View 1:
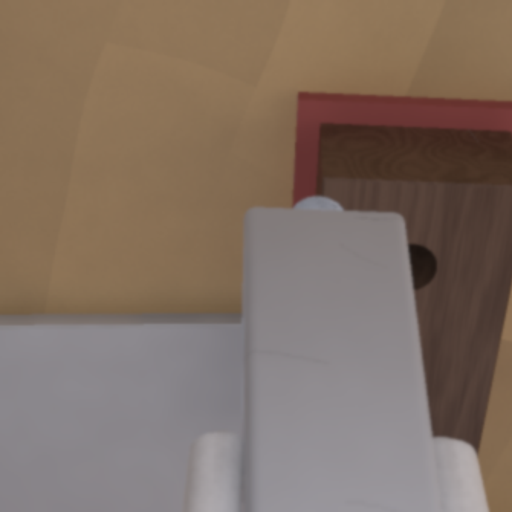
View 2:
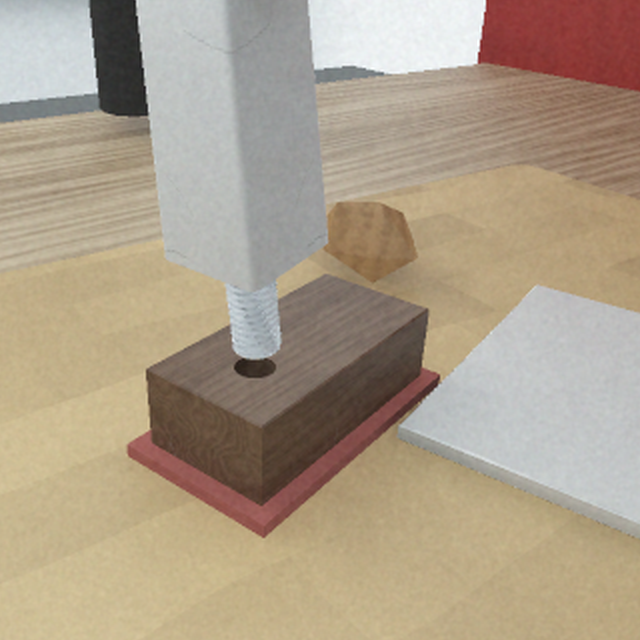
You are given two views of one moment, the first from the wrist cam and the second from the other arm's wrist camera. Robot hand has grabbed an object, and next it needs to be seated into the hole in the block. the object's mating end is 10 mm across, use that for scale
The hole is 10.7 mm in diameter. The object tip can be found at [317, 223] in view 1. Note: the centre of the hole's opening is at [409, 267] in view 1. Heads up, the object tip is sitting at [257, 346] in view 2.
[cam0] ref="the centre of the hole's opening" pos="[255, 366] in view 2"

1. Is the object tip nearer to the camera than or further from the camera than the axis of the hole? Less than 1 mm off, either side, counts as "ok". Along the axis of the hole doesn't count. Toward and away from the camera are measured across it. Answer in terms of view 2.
nearer
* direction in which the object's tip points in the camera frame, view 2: [0.04, 0.81, 0.59]

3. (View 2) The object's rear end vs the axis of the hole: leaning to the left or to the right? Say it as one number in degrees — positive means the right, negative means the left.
-5

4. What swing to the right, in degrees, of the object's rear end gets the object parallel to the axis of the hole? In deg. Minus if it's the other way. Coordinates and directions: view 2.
5
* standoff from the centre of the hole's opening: 23.2 mm
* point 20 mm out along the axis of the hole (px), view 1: [419, 328]

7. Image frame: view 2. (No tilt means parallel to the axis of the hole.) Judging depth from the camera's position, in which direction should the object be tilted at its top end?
Away from the camera's position

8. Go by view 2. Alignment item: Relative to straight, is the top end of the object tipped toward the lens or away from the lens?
The top end is tipped 6° toward the lens.
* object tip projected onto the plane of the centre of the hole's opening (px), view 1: [314, 158]
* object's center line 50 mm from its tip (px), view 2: [232, 98]
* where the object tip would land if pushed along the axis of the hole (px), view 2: [256, 437]

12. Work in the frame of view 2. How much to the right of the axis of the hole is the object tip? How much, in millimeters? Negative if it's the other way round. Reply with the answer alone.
0.5
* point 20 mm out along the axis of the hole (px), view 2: [255, 296]
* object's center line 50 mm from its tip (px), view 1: [326, 381]

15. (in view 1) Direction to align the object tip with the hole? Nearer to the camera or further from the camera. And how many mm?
further, 25.2 mm

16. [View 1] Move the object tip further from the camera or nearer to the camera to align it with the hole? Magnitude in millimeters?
further, 25.2 mm
